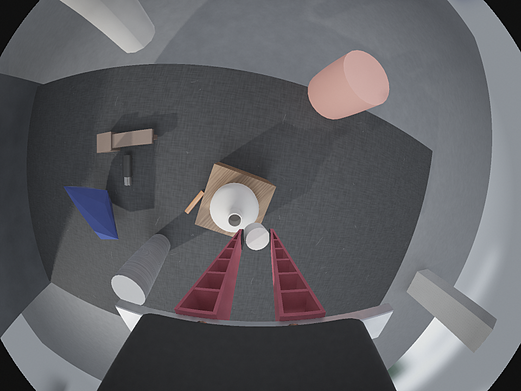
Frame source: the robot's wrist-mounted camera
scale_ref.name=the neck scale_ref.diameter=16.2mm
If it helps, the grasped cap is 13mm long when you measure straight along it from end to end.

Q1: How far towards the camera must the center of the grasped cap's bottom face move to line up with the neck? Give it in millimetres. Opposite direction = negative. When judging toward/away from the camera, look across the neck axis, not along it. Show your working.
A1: Leading end at (254, 233), neck at (234, 220)
Gap along the axis ≈ 22.3 mm
Pushed straight on, it lands at (251, 224)
Its miss has a component of 6.5 px farther from the camera
Scale that way ≈ 0.9 px/mm
Offset = 6.5 / 0.9 = 7.2 mm
Final answer: 7.2
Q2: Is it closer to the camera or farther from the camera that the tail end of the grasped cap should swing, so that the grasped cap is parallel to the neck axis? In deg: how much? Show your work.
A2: Leading end at (254, 233)
10 mm back along its center line: (257, 237)
If it were straight, that would be at (255, 237)
The difference has a component of 0.4 px farther from the camera
At about 1.01 px/mm, that's 0.4 / 1.01 = 0.4 mm
Its tail end leans asin(0.4 / 10) = 2° that way, so its leading end points closer to the camera
Final answer: Closer, 2°
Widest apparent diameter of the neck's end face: 16 px
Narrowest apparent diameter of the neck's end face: 15 px
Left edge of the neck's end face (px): (227, 221)
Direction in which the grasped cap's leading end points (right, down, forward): [-0.30, -0.24, 0.92]
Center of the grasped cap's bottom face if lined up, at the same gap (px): (235, 228)
